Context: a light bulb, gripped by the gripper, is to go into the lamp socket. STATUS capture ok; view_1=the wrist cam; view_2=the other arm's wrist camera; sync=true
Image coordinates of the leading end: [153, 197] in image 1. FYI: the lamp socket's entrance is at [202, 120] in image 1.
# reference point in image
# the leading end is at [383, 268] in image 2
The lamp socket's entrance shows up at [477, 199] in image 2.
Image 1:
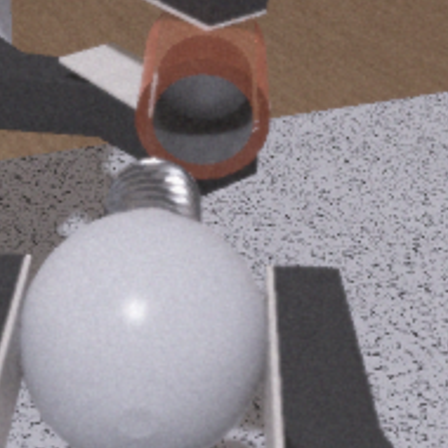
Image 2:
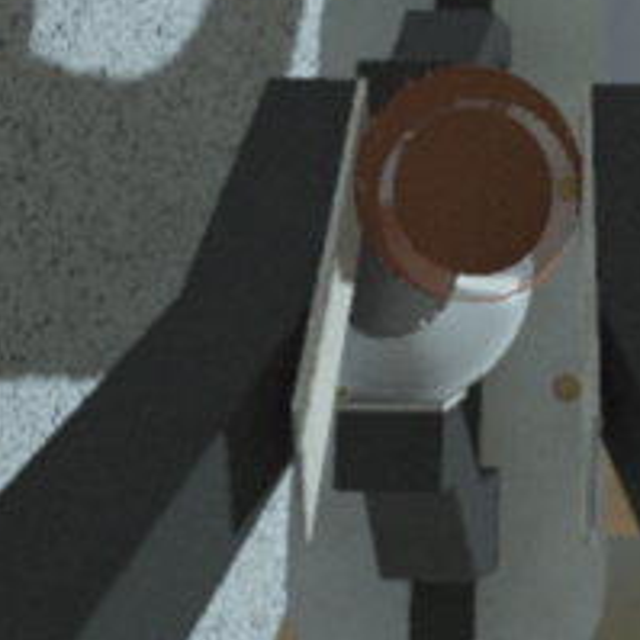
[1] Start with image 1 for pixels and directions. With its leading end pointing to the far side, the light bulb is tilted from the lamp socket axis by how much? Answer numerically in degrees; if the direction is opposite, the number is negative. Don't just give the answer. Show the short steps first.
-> If it were straight, the light bulb would be seen about 32° from end-on
It's seen about 32° from end-on
Its rear end leans 32 - 32 = 0°
Answer: 0
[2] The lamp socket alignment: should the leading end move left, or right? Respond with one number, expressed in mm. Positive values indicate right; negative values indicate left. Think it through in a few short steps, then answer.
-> Leading end at [153, 197], lamp socket at [202, 120]
Gap along the axis ≈ 6.2 mm
Pushed straight in, it lands at [156, 175]
Its miss has a component of 42.0 px left
Scale that way ≈ 6.76 px/mm
Offset = 42.0 / 6.76 = 6.2 mm
Answer: +6.2
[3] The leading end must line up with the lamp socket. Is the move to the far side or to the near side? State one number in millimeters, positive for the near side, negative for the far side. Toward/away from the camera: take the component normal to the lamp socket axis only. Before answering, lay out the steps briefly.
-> Leading end at [153, 197], lamp socket at [202, 120]
Gap along the axis ≈ 6.2 mm
Pushed straight in, it lands at [156, 175]
Its miss has a component of 58.7 px to the far side
Scale that way ≈ 5.92 px/mm
Offset = 58.7 / 5.92 = 9.9 mm
Answer: +9.9
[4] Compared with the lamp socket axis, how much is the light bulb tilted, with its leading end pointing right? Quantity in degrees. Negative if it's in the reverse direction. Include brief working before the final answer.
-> Leading end at [153, 197]
30 mm back along its center line: [144, 327]
If it were straight, that would be at [139, 328]
The difference has a component of 5.3 px right
At about 8.21 px/mm, that's 5.3 / 8.21 = 0.6 mm
Its rear end leans asin(0.6 / 30) = 1° that way, so its leading end points left
Answer: -1
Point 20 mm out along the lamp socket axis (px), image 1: [199, 192]
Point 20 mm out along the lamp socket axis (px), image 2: [484, 211]
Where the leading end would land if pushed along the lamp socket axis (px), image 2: [377, 266]
